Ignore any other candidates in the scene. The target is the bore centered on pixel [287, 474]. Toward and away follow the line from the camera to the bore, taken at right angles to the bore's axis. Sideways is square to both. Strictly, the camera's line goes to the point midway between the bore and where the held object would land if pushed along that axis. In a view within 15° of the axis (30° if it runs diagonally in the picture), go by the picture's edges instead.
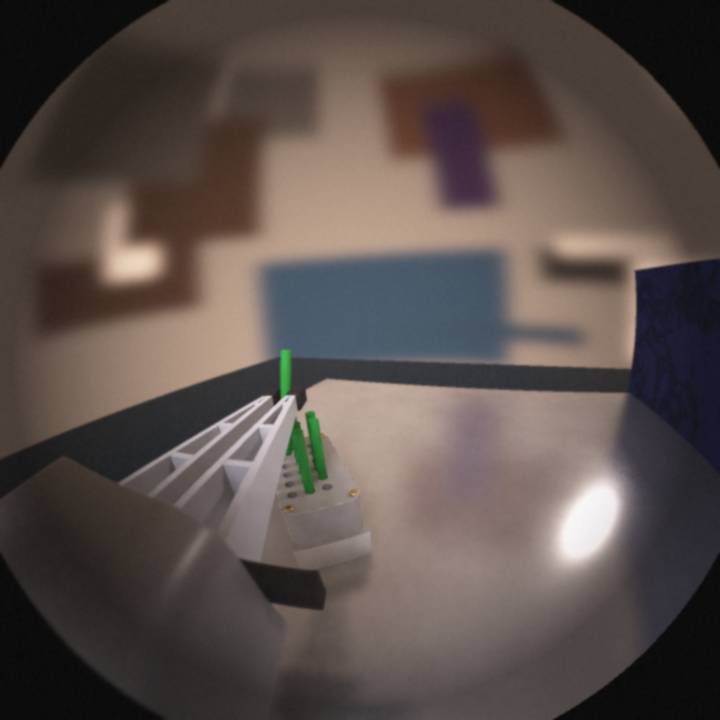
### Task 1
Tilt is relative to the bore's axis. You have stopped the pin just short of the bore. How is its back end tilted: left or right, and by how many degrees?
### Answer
Right, 9°
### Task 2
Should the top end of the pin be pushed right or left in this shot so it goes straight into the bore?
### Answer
Left.
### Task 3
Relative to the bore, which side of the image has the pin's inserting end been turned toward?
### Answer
Left
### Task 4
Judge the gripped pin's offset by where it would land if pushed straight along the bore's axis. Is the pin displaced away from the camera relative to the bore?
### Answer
No
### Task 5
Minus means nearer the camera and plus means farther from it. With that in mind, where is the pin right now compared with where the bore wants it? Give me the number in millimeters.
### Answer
-2.6 mm
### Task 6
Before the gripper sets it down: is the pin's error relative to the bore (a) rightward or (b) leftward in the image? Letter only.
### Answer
a
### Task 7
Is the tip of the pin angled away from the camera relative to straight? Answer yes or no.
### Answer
no
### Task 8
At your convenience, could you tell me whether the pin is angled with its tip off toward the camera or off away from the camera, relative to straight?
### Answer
Toward
